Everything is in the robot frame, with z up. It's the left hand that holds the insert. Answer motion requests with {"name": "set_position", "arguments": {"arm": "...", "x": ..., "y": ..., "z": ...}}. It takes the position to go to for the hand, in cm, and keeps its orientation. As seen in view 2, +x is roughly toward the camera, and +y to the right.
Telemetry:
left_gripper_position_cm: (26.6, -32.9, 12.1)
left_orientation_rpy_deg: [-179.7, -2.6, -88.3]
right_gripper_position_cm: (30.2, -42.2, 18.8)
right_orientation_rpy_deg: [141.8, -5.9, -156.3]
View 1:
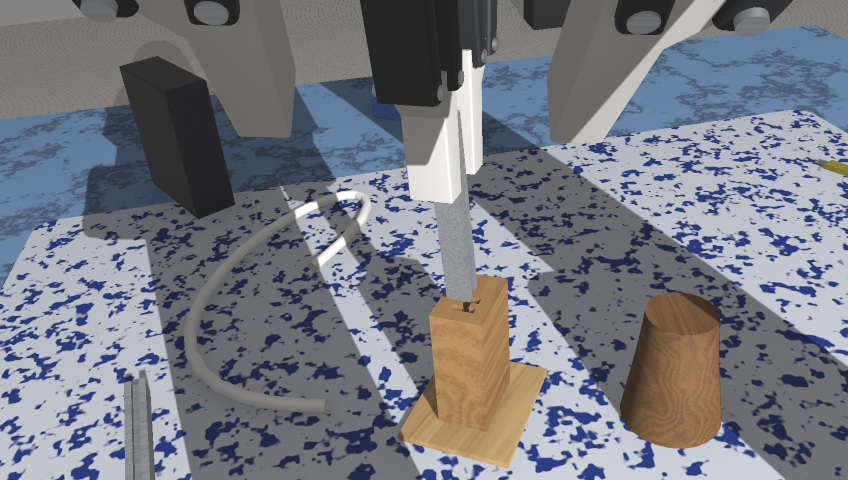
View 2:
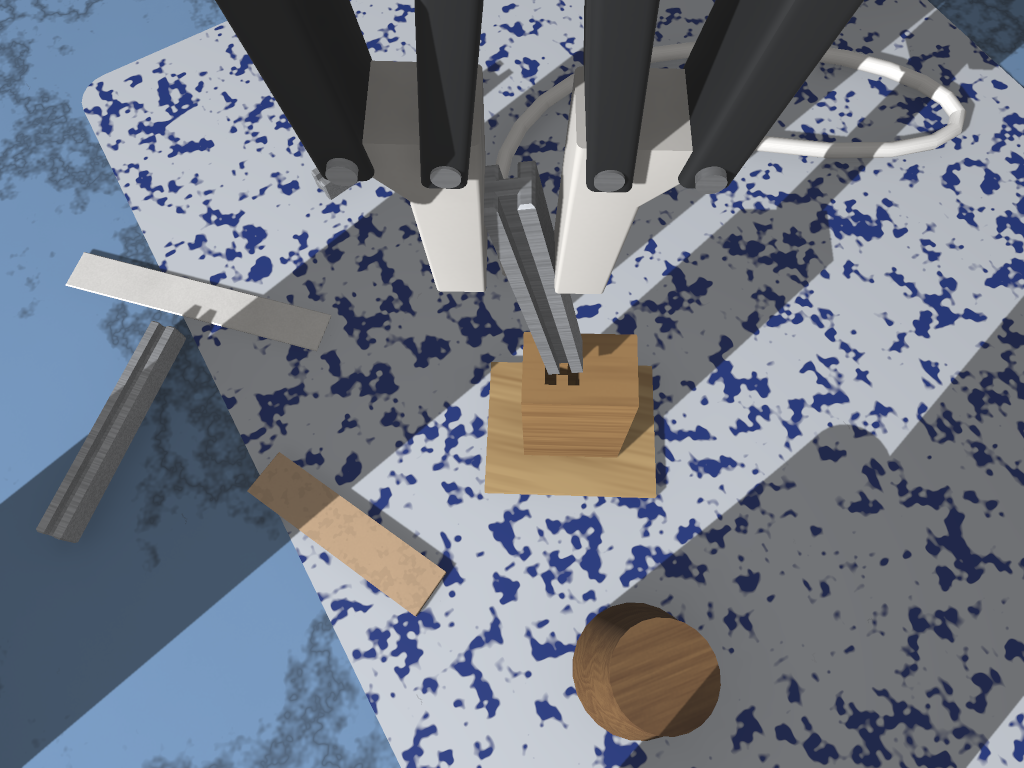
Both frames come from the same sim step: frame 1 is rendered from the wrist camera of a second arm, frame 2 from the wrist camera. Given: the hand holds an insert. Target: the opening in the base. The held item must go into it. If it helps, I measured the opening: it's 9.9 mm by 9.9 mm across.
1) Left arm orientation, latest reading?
[-179.7, -2.6, -88.3]
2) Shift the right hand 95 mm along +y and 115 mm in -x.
{"name": "set_position", "arguments": {"arm": "right", "x": 18.7, "y": -32.7, "z": 18.8}}
